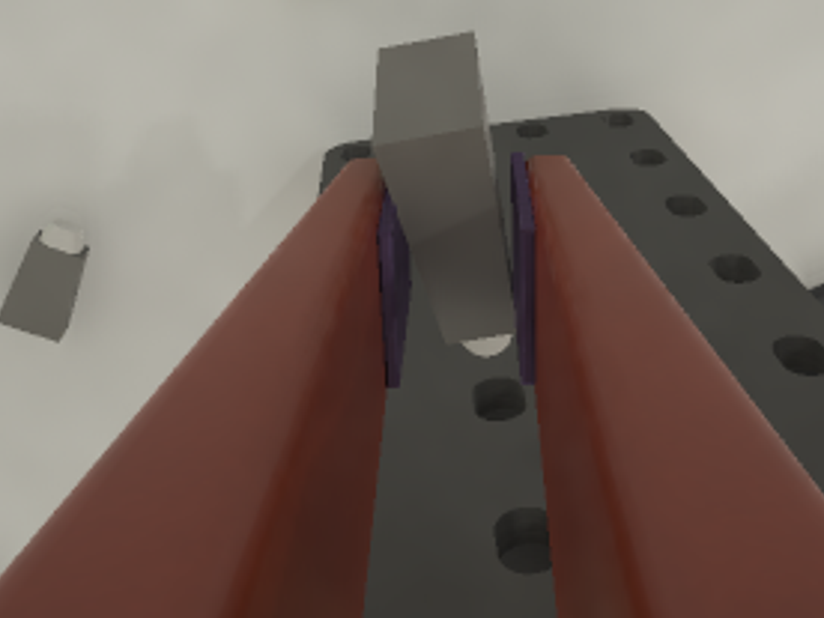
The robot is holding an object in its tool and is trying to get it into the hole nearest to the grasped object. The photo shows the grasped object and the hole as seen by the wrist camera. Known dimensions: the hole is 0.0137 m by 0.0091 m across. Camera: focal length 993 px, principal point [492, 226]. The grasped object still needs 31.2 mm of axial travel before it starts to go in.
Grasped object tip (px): [488, 332]
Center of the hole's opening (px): [528, 539]
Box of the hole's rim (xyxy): [494, 507, 563, 574]
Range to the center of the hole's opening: 14.5 cm
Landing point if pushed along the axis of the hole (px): [509, 521]
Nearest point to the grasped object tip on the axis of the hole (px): [508, 346]
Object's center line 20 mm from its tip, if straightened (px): [472, 190]
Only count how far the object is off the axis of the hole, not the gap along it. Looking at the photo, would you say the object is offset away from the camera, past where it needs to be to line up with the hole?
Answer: Yes
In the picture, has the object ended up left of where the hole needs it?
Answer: Yes
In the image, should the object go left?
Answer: No
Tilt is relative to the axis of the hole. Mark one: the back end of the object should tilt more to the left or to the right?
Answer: right
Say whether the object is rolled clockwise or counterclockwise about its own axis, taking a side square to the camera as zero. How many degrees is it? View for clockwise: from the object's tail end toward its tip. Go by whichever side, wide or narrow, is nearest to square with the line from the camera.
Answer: 7° clockwise
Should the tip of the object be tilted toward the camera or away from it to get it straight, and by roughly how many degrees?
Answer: Toward the camera, 15°
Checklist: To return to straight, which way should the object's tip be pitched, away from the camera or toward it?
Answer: The tip should be pitched 15° toward the camera.
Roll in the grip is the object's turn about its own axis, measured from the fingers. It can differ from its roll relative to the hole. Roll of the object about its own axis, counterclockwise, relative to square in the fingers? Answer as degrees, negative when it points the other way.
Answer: +2
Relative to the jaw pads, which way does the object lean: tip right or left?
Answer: Right
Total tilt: 16°
